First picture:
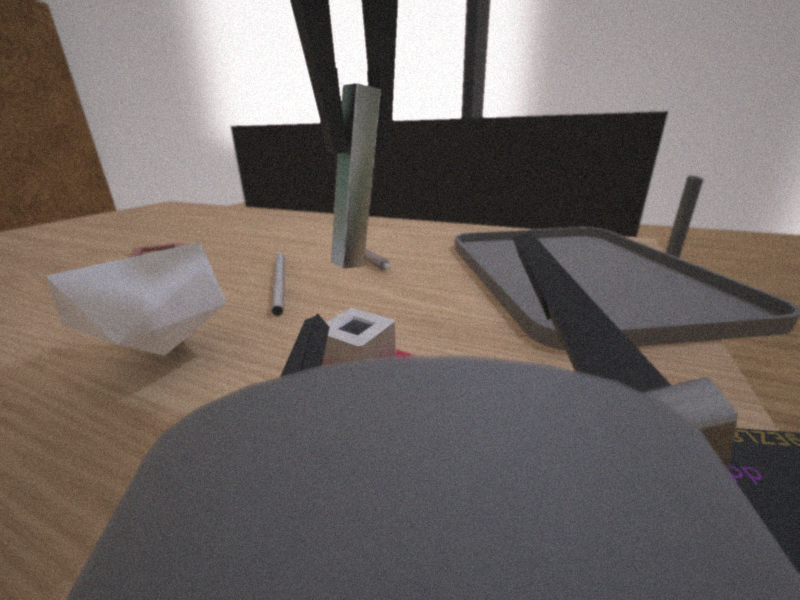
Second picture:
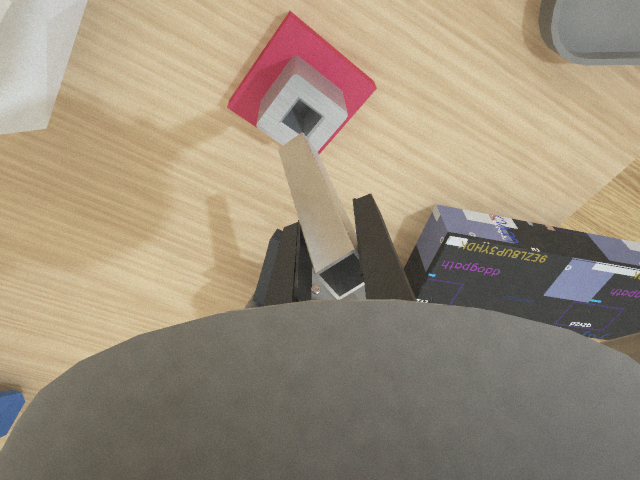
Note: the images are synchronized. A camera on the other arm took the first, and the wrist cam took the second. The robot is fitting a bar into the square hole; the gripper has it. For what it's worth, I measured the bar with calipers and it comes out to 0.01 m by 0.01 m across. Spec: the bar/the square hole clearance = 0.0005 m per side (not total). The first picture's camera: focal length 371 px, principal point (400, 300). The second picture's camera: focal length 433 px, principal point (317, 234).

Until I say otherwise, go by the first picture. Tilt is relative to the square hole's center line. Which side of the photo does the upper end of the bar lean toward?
The right.

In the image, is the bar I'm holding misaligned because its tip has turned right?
No

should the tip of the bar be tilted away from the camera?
yes

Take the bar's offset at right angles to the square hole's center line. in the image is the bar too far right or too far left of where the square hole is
too far left

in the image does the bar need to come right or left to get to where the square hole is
right

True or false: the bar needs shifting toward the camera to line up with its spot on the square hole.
True

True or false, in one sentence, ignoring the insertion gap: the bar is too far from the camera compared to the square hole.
True, it is too far from the camera.

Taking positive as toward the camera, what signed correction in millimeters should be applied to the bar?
+1 mm
